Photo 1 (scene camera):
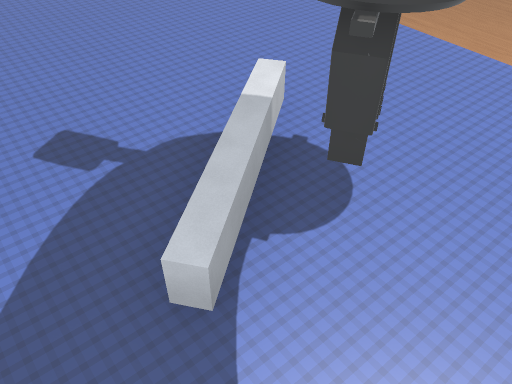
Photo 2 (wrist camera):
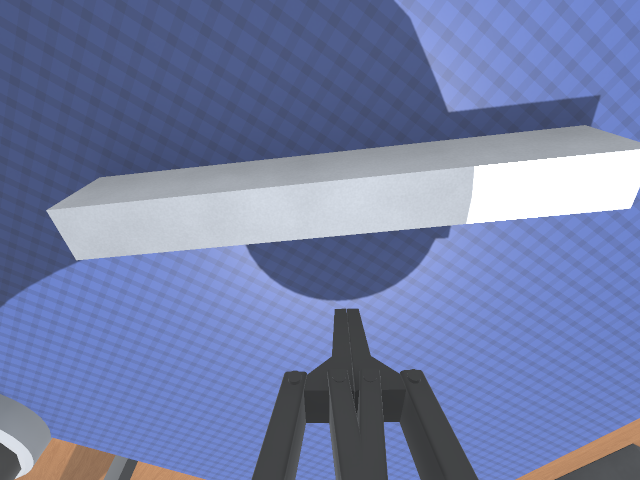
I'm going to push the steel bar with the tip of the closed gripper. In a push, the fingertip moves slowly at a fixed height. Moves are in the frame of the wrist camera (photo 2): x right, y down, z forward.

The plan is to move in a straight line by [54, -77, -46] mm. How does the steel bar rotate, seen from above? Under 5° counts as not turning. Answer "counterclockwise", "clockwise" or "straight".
counterclockwise

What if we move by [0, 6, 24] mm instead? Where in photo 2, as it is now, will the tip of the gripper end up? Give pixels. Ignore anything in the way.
[342, 323]

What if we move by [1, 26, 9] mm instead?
[345, 374]

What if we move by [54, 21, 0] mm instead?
[466, 370]
